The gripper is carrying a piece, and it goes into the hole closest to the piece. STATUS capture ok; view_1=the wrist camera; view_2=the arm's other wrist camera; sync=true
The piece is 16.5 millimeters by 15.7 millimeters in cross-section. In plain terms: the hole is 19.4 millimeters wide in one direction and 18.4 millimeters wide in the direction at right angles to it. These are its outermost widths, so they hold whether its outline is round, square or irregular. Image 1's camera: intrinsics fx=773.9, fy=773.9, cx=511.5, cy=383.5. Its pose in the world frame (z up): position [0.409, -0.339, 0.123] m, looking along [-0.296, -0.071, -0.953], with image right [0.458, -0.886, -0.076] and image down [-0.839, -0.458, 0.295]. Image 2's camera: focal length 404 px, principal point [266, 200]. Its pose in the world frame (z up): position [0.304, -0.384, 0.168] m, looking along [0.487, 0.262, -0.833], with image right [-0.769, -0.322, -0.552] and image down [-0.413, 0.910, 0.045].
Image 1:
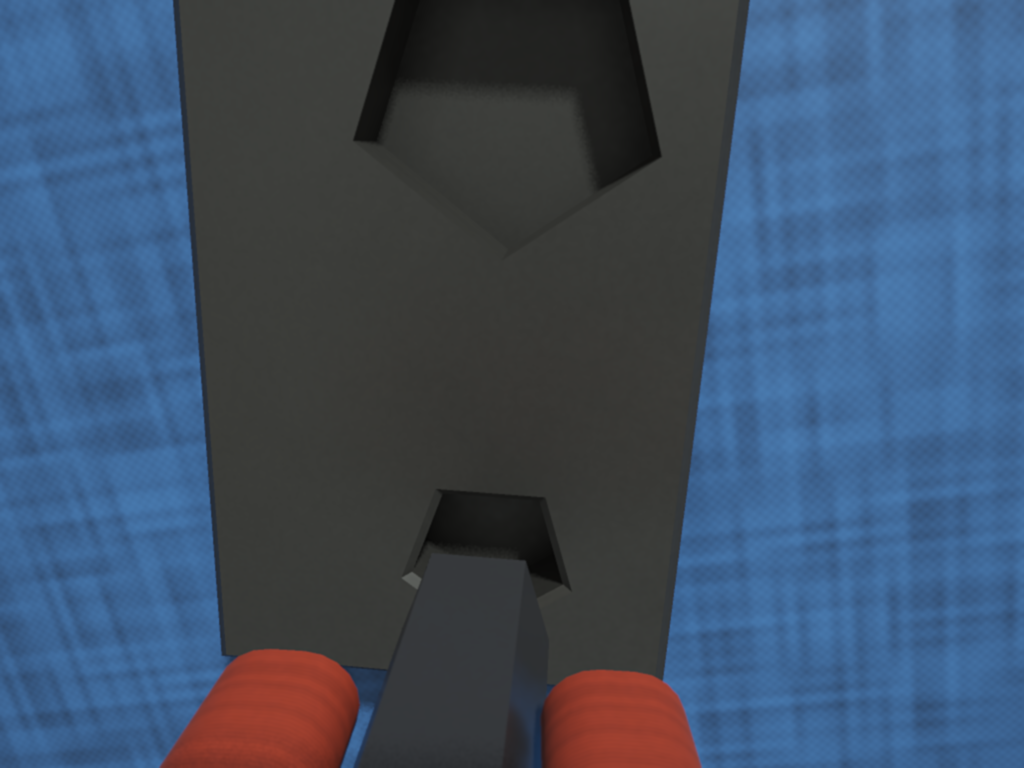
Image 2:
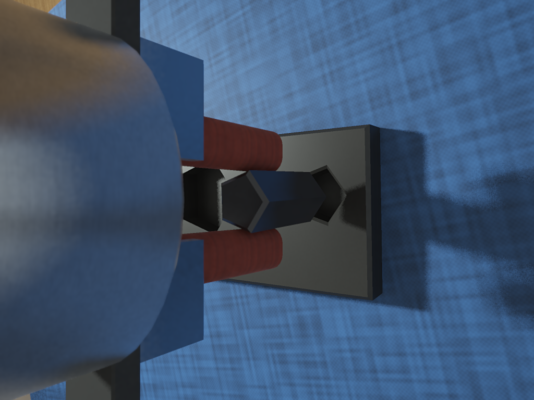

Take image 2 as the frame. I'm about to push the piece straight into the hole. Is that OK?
Yes. It's lined up and straight, so slide it straight in.
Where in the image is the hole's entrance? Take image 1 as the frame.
[487, 560]
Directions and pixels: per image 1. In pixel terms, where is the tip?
[477, 607]
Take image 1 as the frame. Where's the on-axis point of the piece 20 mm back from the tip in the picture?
[450, 738]
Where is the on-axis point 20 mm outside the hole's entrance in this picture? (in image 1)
[466, 662]
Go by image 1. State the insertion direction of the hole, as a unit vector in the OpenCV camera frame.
[0.08, -0.29, 0.95]
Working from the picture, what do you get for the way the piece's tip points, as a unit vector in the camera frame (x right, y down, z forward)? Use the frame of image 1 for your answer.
[0.08, -0.30, 0.95]
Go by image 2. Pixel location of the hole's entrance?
[318, 195]
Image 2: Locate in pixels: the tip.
[304, 196]
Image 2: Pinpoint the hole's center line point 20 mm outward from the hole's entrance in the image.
[290, 197]
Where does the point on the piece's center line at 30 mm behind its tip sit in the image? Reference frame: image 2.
[252, 200]
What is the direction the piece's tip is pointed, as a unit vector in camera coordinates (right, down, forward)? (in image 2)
[0.55, -0.04, 0.83]
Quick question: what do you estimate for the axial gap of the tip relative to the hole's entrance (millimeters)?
11 mm
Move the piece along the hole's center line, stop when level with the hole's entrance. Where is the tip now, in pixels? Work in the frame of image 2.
[318, 195]
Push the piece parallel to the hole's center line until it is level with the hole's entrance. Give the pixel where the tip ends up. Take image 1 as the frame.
[487, 559]
